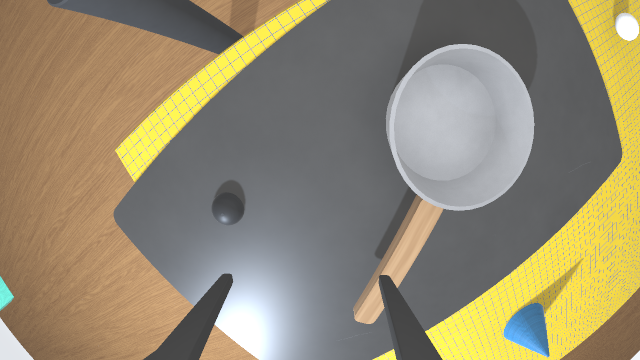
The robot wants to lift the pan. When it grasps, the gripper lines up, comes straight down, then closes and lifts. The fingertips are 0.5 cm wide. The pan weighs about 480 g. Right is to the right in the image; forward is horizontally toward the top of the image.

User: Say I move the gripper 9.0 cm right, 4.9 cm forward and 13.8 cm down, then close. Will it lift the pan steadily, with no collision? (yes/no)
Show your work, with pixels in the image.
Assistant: Open fingertips: (388, 126) and (455, 128)
Their height above the table: 2.1 cm
Way in: a finger hits the pan at (393, 128).
Answer: no

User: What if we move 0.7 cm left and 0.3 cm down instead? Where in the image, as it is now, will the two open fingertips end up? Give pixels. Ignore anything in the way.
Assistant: (219, 272) and (361, 275)

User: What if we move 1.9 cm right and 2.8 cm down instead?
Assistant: (284, 248) and (406, 245)

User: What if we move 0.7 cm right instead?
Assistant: (248, 279) and (395, 278)

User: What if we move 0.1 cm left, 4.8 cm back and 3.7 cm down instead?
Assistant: (259, 306) and (359, 307)

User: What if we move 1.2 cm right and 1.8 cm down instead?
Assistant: (266, 257) and (397, 256)

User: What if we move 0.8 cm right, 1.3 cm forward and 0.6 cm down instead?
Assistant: (251, 247) and (399, 245)
